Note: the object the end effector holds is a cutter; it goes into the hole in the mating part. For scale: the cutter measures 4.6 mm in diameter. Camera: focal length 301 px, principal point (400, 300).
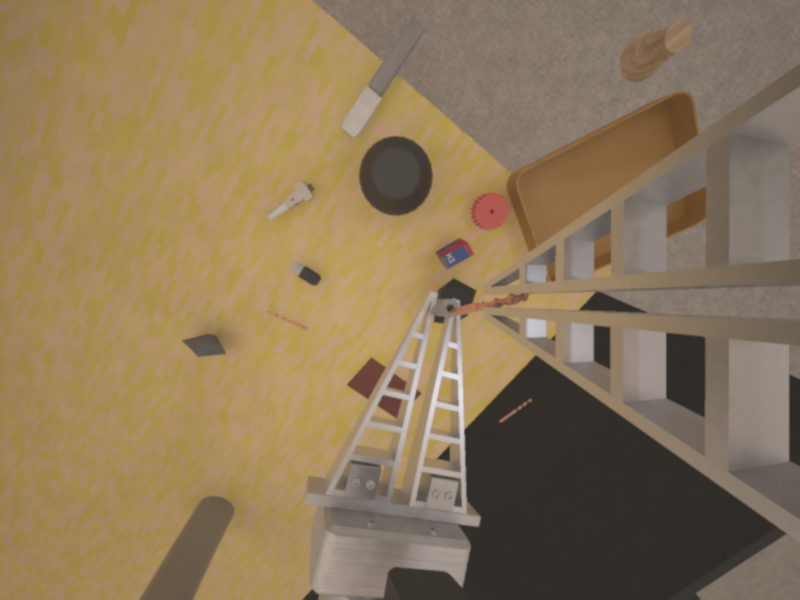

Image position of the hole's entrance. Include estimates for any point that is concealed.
(450, 308)
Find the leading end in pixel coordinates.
(453, 312)
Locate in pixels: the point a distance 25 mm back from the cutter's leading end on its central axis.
(472, 308)
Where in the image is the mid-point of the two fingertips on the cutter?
(489, 300)
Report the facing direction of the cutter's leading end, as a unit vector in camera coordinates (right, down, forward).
[-0.20, 0.13, 0.97]
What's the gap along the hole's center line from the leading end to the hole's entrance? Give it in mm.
3 mm
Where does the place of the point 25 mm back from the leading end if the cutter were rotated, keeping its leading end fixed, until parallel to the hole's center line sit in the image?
(473, 314)
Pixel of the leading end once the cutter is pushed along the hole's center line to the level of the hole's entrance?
(451, 312)
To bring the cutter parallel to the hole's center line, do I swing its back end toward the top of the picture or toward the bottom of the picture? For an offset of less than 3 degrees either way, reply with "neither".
down
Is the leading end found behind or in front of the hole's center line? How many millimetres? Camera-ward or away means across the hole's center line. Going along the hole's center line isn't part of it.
1 mm behind
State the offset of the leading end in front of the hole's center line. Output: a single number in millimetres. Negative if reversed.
-1
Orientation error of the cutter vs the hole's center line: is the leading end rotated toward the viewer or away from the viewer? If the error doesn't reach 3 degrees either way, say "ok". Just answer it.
ok
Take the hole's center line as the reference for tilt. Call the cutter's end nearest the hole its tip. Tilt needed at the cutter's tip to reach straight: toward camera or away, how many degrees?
Toward, 2°
